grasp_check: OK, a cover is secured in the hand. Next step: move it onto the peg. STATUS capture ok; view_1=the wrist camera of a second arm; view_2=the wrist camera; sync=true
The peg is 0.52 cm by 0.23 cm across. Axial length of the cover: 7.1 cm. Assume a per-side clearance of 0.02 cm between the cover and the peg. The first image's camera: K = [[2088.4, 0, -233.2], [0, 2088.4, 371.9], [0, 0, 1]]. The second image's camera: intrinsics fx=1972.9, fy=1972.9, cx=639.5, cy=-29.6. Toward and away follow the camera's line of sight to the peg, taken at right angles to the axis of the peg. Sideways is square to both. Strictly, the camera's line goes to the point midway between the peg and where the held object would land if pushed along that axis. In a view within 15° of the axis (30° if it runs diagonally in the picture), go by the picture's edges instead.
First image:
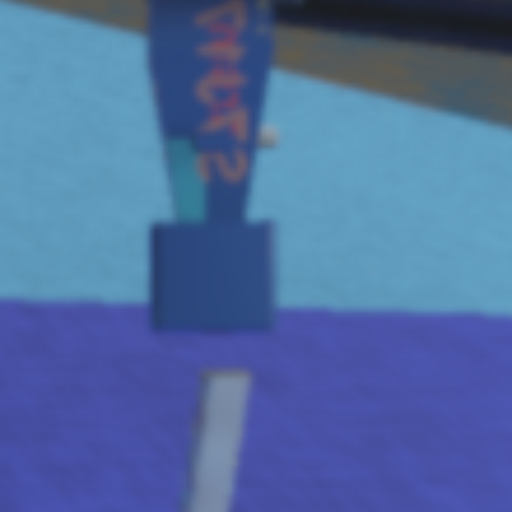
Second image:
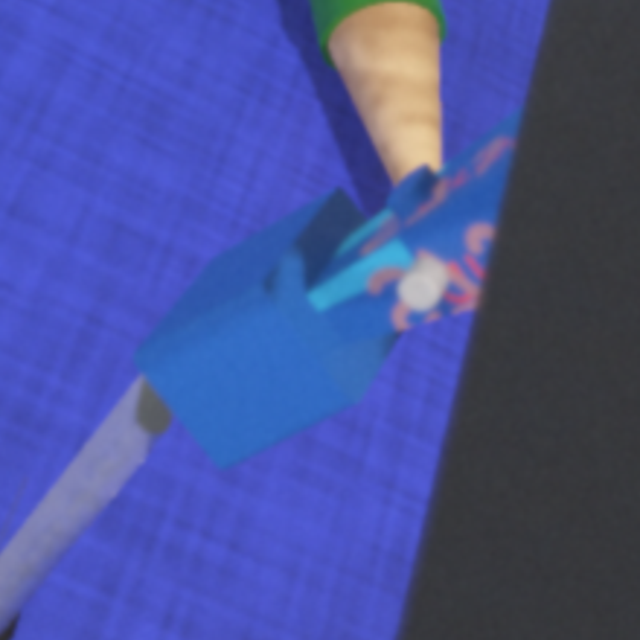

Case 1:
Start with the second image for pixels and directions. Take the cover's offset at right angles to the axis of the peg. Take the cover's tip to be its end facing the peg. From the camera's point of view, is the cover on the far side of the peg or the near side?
The far side
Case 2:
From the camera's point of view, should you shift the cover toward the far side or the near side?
The near side
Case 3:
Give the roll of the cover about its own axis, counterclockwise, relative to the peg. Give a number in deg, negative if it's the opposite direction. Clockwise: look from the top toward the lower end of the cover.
-22
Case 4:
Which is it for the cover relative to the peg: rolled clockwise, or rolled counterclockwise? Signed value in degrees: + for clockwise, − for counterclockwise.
22
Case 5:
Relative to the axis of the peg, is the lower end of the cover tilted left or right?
left
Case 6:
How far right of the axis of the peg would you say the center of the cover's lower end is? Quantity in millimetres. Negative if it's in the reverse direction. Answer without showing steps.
1.4
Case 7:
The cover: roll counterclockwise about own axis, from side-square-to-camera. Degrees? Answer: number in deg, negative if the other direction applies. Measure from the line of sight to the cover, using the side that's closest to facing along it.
17
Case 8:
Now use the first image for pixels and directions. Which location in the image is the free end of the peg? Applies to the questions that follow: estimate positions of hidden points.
(225, 373)
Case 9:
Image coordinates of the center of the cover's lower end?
(212, 331)
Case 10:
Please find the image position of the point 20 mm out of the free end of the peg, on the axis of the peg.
(256, 174)
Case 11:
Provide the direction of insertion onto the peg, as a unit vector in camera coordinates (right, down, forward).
[-0.08, 0.94, 0.32]
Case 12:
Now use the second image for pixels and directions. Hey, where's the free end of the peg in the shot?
(157, 397)
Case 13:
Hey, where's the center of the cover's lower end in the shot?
(216, 361)
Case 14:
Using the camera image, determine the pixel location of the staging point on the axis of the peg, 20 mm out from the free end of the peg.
(309, 207)
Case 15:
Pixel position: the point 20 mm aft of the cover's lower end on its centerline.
(472, 223)
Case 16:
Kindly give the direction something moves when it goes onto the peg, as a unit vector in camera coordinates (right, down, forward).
[-0.54, 0.63, 0.55]
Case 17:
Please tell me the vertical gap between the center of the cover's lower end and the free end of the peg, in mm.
3.7 mm
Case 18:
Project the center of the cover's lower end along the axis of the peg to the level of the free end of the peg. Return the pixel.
(190, 393)
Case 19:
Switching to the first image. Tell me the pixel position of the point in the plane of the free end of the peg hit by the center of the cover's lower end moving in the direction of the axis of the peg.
(206, 367)
